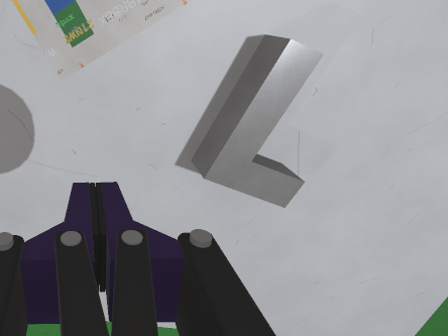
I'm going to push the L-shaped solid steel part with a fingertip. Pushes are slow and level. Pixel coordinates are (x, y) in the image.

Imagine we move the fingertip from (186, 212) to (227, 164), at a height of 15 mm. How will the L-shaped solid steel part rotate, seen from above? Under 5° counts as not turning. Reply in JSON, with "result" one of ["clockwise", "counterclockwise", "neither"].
{"result": "neither"}
